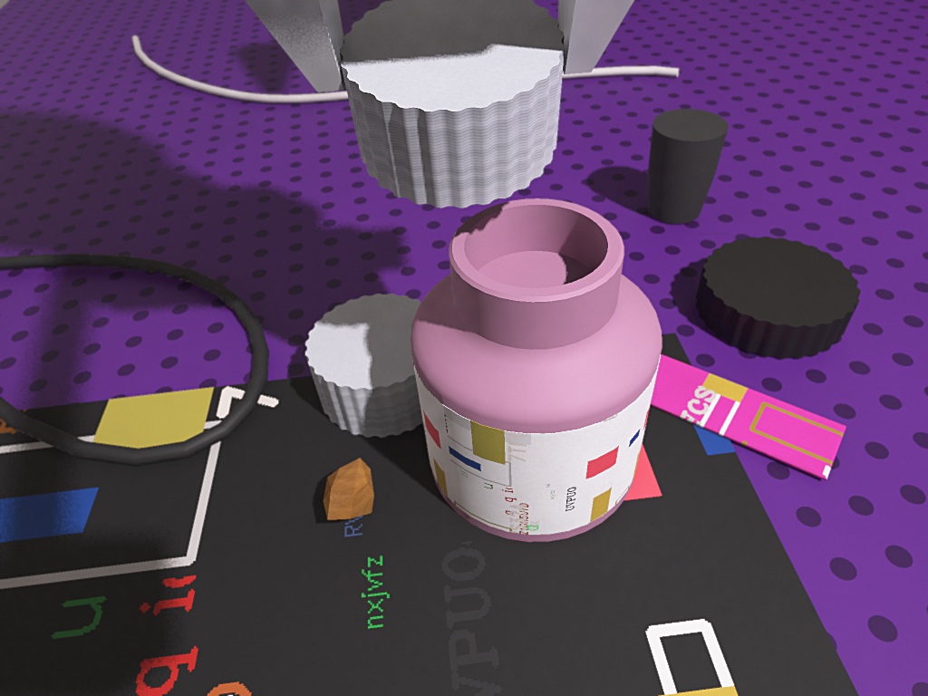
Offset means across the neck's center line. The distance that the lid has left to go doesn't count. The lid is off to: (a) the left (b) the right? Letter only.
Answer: a
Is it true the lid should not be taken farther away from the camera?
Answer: Yes
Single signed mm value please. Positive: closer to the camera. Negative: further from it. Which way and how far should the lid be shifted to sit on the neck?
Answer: 17
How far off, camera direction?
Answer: 17 mm too far from the camera.
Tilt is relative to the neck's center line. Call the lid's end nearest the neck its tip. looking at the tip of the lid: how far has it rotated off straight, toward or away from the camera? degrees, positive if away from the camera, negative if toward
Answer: +11°
